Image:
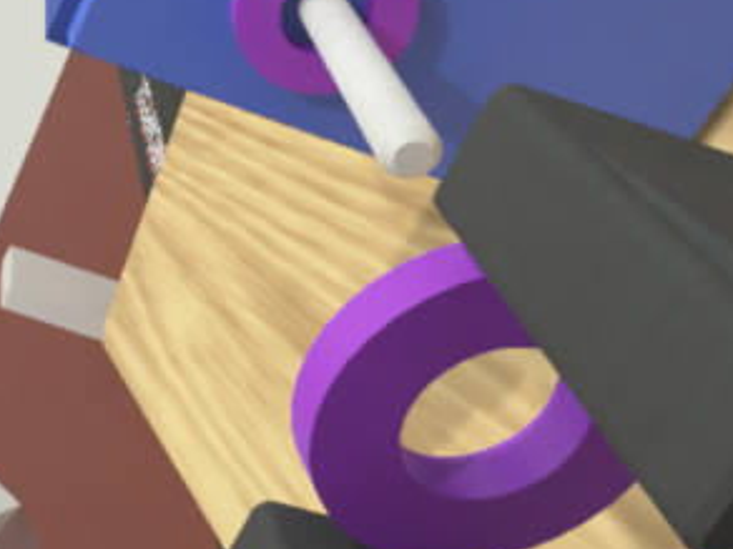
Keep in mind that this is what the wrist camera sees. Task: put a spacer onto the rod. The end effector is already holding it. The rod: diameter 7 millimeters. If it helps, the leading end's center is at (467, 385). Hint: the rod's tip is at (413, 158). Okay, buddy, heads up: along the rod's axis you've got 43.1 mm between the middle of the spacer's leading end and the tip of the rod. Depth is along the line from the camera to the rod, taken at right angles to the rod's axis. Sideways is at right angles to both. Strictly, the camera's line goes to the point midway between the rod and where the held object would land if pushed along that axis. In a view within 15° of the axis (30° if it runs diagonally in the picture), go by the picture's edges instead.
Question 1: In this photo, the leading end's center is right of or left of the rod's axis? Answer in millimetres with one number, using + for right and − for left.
-5.4

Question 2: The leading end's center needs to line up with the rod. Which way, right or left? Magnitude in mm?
Right, 5.4 mm

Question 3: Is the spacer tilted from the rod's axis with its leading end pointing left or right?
Left

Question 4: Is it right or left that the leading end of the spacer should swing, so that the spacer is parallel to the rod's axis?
Right

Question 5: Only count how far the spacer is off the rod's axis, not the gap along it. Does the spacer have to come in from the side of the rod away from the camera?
No

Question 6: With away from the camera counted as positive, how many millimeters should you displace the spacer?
10.6 mm

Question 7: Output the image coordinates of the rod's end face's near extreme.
(405, 143)

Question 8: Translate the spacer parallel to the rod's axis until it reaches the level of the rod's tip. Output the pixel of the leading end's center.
(327, 107)

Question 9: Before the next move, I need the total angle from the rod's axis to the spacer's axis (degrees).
8°
